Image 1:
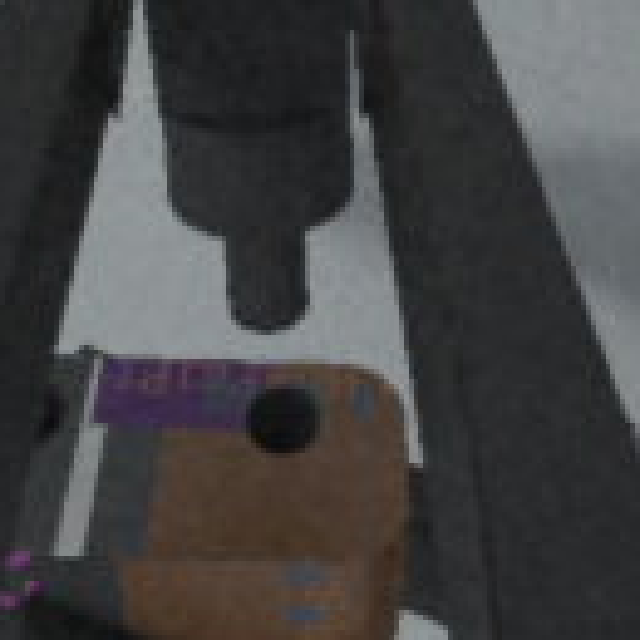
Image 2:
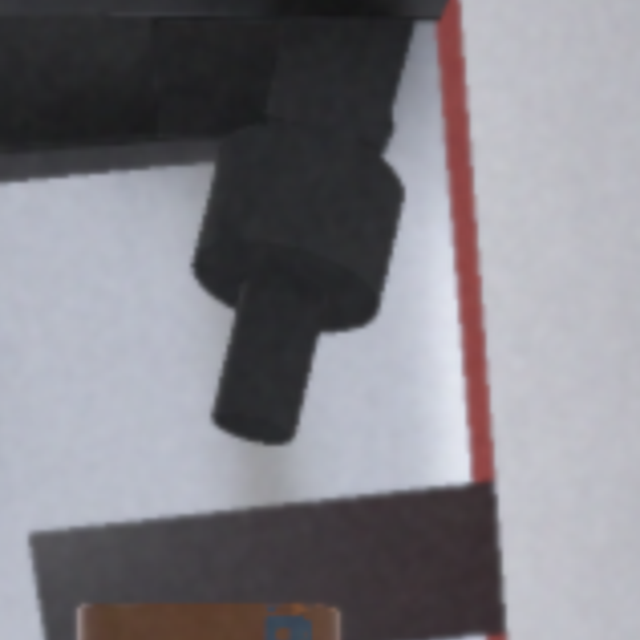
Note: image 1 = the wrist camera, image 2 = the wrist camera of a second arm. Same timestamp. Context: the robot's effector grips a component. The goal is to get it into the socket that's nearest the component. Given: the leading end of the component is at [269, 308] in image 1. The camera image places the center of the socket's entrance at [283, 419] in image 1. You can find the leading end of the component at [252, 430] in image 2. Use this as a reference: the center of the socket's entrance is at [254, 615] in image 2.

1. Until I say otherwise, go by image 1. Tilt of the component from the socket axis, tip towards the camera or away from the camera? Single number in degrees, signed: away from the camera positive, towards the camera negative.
-13
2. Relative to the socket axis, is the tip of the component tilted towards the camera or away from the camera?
towards
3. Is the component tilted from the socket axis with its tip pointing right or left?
right
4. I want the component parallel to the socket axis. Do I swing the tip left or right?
left
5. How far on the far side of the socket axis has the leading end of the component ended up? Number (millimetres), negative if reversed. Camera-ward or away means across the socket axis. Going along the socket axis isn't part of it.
-0.1
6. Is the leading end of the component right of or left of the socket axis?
left
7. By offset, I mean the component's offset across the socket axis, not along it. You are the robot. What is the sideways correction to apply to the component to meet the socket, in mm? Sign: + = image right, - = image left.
+1.8 mm
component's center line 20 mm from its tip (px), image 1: [261, 170]
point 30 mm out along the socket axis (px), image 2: [255, 360]
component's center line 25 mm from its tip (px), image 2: [298, 234]
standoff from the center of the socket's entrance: 22.2 mm
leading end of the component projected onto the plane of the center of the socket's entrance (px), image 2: [251, 616]
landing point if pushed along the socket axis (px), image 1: [269, 420]
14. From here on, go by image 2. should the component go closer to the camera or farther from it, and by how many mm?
closer to the camera, 1.8 mm
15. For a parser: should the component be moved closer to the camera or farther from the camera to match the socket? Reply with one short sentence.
It should be moved closer to the camera.
